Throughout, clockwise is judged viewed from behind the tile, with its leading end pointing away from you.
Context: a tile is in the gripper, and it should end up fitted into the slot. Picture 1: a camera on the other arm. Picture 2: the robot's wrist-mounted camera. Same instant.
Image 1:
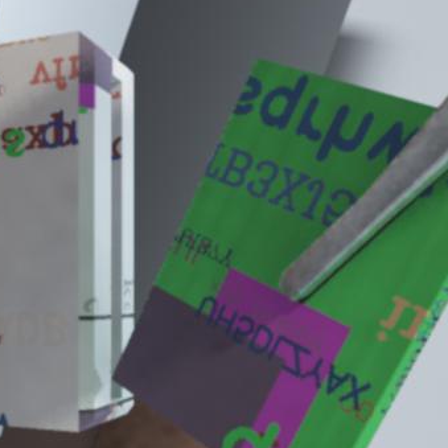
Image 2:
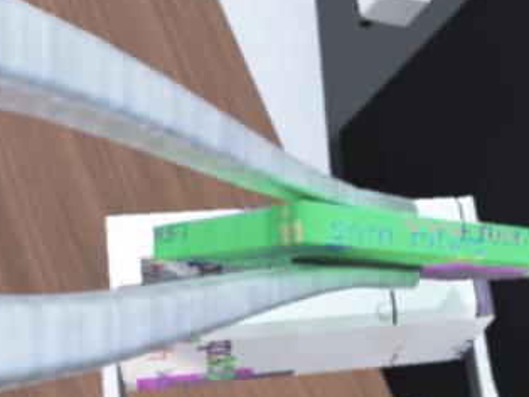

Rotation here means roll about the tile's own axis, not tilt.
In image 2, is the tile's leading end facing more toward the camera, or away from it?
away
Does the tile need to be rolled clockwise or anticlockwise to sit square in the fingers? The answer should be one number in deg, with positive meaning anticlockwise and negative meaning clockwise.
2
